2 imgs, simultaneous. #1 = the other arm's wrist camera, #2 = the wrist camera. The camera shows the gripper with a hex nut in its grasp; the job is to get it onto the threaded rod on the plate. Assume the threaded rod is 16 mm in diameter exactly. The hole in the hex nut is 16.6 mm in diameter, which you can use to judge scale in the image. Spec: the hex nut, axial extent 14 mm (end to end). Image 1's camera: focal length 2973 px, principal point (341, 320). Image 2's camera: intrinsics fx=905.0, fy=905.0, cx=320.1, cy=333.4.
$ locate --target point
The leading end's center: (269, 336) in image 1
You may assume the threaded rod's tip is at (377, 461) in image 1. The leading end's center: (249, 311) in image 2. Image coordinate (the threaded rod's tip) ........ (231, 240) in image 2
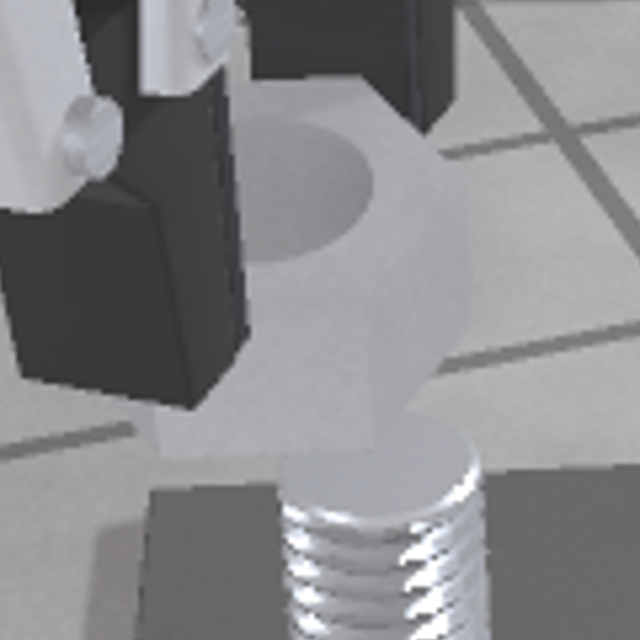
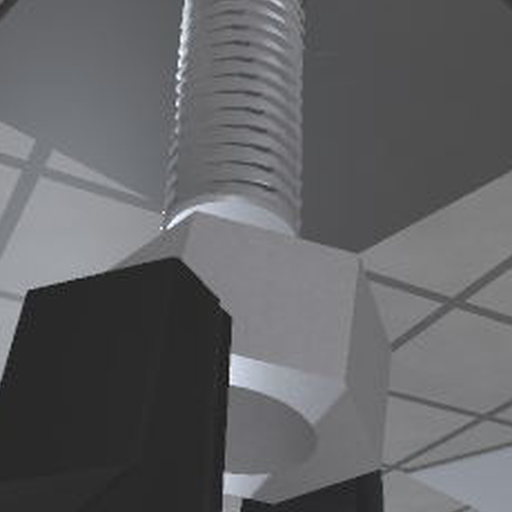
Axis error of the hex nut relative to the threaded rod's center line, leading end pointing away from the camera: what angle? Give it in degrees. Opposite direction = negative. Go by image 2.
6

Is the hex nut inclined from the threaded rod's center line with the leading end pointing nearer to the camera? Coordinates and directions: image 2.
no

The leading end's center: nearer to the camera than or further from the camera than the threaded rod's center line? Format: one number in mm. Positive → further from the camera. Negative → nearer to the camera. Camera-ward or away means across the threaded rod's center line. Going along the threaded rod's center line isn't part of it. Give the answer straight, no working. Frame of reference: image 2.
-7.3

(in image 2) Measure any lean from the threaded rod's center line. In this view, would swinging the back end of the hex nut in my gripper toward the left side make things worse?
Yes

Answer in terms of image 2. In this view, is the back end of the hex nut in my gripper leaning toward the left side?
Yes
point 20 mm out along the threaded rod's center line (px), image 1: (362, 232)
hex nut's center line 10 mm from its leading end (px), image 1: (258, 229)
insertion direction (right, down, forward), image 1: [0.06, 0.85, 0.52]
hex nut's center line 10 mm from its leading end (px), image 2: (232, 398)
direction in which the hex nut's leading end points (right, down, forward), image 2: [0.11, -0.81, 0.57]
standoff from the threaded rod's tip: 13.3 mm
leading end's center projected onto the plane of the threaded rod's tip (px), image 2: (254, 202)
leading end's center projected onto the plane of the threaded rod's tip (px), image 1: (283, 487)

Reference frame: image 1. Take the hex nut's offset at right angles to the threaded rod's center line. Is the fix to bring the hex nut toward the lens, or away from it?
Away from the lens, 2.5 mm.

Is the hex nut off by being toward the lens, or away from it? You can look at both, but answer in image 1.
Toward the lens, 2.5 mm.
